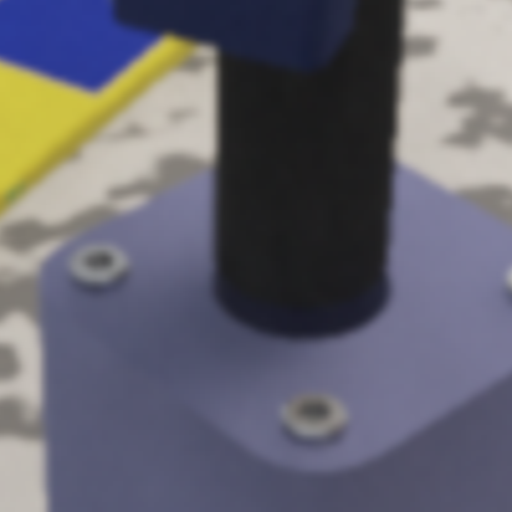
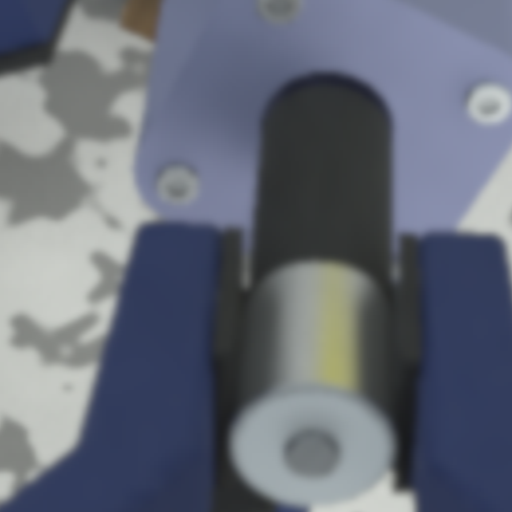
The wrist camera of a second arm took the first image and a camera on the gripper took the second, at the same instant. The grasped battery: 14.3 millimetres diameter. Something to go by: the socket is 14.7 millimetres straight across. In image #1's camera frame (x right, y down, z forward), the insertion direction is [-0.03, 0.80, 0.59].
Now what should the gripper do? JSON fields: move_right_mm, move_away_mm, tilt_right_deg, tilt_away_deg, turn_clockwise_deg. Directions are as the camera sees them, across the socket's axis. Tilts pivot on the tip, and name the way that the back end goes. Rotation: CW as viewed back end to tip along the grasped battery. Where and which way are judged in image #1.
{"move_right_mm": 0.2, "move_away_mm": 0.0, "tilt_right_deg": 0, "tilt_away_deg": 0, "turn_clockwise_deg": 0}

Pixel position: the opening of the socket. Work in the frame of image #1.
(301, 284)

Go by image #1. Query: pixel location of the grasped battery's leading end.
(300, 257)

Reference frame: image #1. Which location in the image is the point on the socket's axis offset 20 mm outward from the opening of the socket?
(311, 75)

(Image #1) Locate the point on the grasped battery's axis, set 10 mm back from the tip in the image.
(305, 155)

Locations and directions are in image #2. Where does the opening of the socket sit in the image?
(327, 130)

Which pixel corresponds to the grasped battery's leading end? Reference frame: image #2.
(326, 141)

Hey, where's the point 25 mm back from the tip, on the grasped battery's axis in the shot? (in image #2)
(320, 278)

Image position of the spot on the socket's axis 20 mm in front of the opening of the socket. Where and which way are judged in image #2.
(323, 235)

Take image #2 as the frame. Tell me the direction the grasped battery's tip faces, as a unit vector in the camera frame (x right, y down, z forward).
[0.02, -0.64, 0.77]

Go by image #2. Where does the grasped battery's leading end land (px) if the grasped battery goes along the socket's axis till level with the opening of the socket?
(326, 128)

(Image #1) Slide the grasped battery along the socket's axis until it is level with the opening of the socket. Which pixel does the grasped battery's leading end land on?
(299, 283)
